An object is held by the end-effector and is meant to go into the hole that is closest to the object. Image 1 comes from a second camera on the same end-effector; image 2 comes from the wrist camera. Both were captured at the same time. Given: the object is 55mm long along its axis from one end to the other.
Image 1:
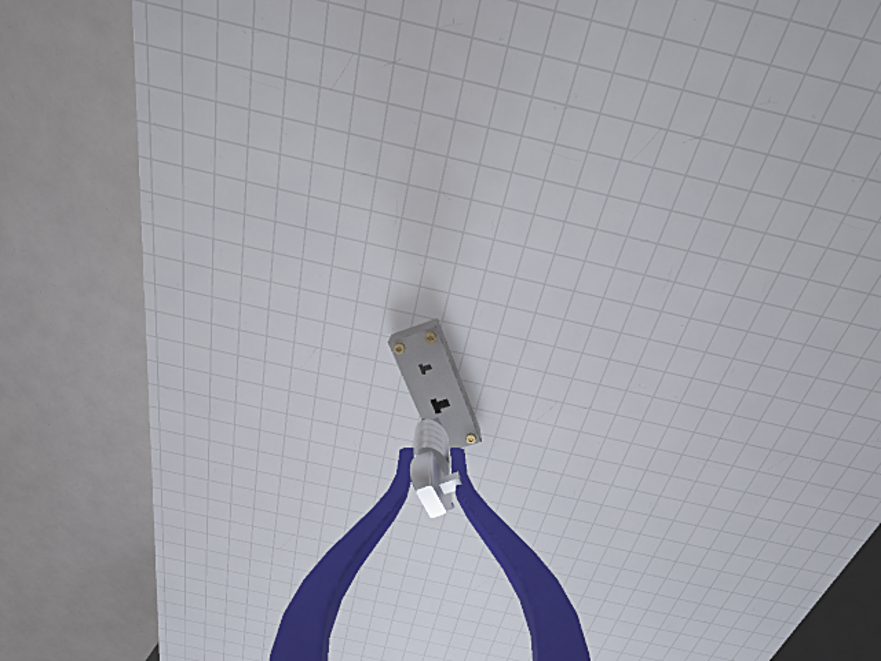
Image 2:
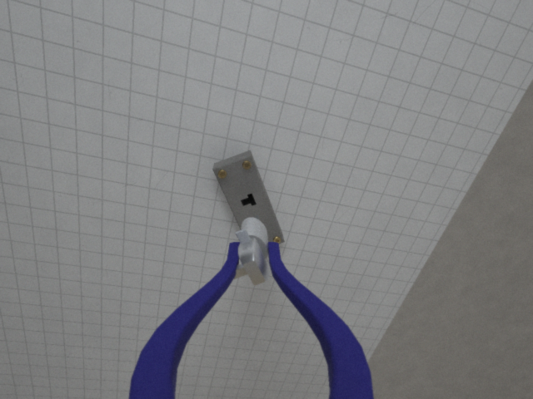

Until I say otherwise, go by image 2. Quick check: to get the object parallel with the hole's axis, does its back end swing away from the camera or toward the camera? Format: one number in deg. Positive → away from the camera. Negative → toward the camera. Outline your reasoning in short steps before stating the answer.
If it were straight, the object would be seen about 29° from end-on
It's seen about 28° from end-on
Its back end leans 29 - 28 = 1° toward the camera, so its leading end points away from the camera
So: 1
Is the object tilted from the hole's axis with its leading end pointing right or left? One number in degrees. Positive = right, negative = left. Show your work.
Leading end at (254, 222)
50 mm back along its center line: (254, 266)
If it were straight, that would be at (259, 268)
The difference has a component of 4.5 px left
At about 1.9 px/mm, that's 4.5 / 1.9 = 2.4 mm
Its back end leans asin(2.4 / 50) = 3° that way, so its leading end points right
So: 3
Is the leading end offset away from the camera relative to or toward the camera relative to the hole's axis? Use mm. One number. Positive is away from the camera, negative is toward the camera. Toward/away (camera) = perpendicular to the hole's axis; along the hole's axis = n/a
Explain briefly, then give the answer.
Image 2: leading end at (254, 222), hole at (247, 201)
Image 1: leading end at (432, 422), hole at (440, 404)
Let g be the gap along the axis, d the offset away from image 2's camera, and s the offset to the right in image 2
s ≈ 3.6 mm
In image 2 it looks 14.9 mm out along the axis: 0.42 g + 0.91 d - 0.02 s = 14.9
In image 1 it looks 9.8 mm out along the axis: 0.48 g - 0.87 d + 0.11 s = 9.8
Solving: g = 26.9 mm, d = 4.0 mm
So: 4.0
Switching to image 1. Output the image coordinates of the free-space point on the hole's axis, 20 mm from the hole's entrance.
(439, 422)
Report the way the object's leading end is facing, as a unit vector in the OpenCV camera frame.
[0.00, -0.34, 0.94]
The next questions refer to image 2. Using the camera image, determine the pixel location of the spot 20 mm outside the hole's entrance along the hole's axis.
(248, 212)
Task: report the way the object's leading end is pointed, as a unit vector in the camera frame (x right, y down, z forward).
[-0.04, -0.40, 0.92]
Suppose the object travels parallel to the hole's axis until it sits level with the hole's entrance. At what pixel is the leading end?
(252, 205)
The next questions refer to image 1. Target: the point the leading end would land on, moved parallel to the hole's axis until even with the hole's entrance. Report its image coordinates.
(434, 398)
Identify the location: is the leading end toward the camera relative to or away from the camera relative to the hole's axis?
Toward
